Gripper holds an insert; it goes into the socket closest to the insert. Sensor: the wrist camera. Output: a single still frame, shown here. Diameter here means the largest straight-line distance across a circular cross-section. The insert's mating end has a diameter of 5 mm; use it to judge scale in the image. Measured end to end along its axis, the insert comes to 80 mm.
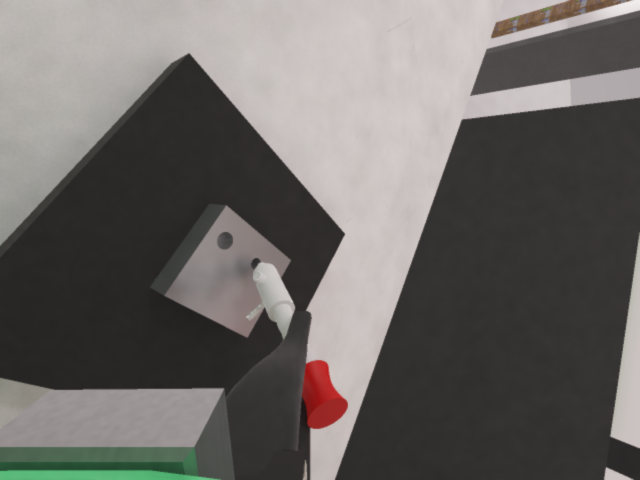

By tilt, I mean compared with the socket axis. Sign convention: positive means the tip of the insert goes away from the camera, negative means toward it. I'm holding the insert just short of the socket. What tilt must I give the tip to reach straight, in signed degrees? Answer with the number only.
-12
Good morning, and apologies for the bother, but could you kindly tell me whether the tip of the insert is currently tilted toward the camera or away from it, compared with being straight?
Away
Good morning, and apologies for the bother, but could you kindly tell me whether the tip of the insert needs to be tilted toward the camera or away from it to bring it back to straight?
Toward
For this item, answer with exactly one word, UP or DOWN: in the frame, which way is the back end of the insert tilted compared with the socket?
DOWN
